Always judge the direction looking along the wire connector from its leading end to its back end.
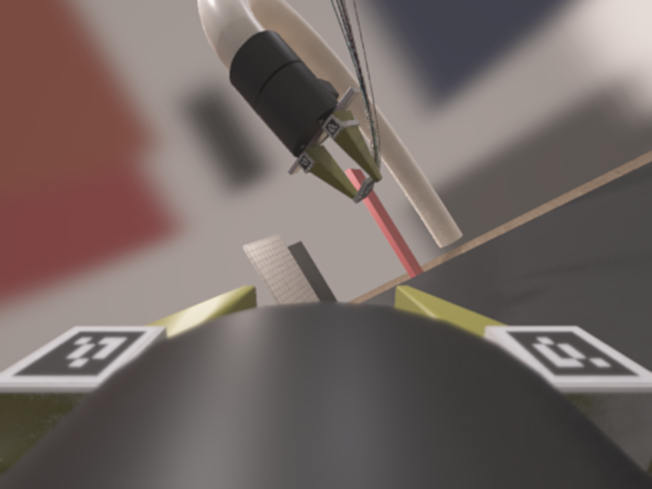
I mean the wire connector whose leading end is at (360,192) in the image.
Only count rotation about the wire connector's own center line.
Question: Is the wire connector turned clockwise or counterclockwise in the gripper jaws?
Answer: Counterclockwise
